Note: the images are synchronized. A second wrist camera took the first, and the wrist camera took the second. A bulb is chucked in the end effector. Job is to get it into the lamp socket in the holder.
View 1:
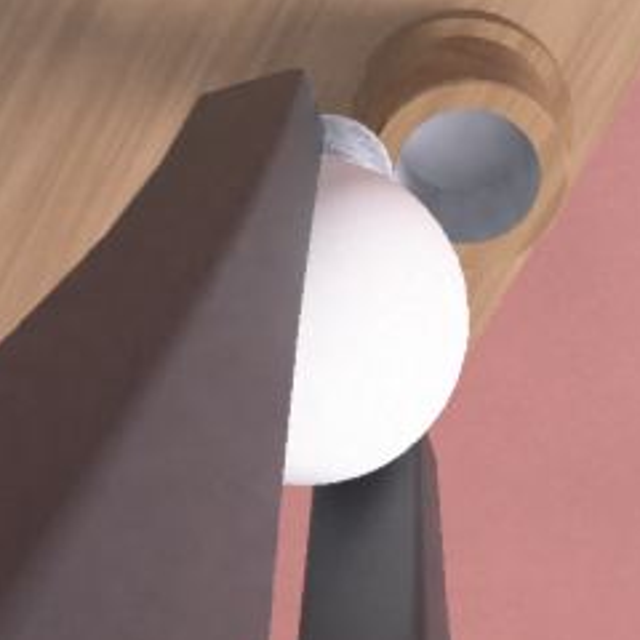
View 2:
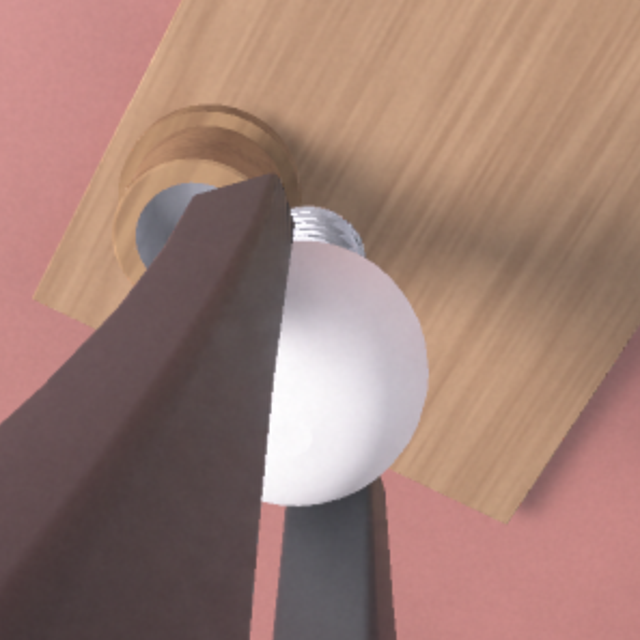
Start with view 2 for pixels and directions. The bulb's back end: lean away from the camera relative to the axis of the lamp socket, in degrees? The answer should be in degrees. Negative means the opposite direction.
0
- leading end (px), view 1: (325, 175)
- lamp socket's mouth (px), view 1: (467, 177)
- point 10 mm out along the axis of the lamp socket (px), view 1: (472, 217)
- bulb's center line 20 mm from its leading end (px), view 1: (314, 262)
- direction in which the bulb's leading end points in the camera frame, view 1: [0.00, -0.29, 0.96]
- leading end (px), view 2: (309, 256)
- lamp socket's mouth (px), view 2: (195, 238)
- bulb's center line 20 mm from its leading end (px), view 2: (302, 326)
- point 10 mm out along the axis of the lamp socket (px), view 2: (184, 270)
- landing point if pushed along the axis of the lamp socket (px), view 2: (309, 248)
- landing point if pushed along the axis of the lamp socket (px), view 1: (326, 165)
